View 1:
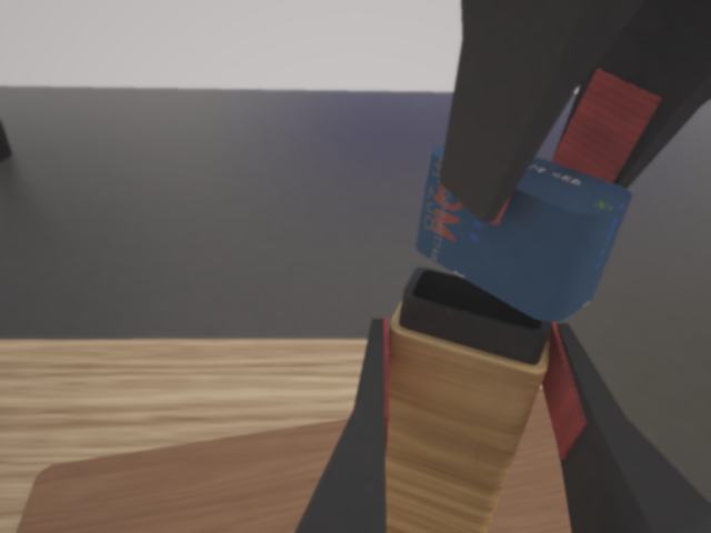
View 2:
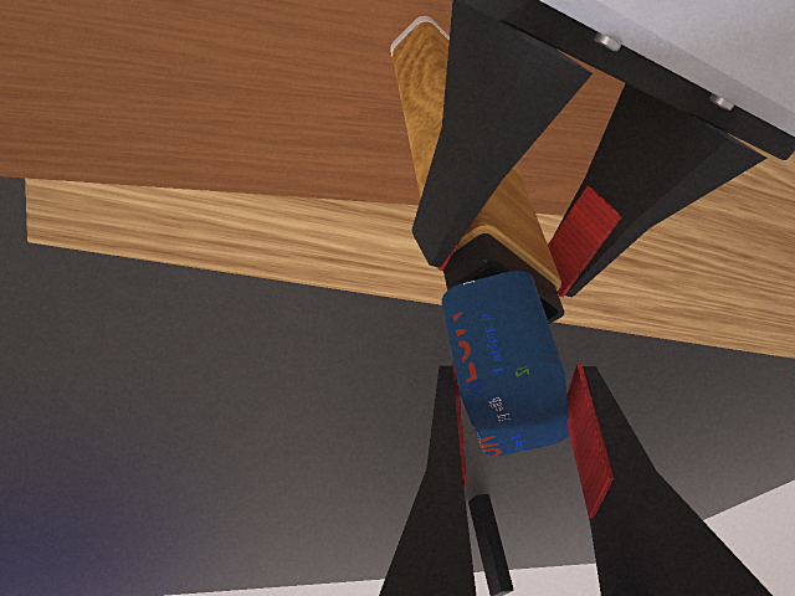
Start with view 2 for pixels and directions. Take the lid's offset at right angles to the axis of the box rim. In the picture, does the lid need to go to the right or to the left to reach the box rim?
It needs to go to the right.
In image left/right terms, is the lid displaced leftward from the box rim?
Yes
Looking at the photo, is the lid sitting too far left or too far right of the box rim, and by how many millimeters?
Too far left, 4.5 mm
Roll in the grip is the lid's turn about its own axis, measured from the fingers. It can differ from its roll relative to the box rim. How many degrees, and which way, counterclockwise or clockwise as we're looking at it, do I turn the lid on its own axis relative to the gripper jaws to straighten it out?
15 degrees clockwise
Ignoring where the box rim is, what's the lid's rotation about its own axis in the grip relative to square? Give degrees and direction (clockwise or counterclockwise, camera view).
15° counterclockwise
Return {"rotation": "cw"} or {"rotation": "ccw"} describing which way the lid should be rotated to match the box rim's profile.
{"rotation": "ccw"}
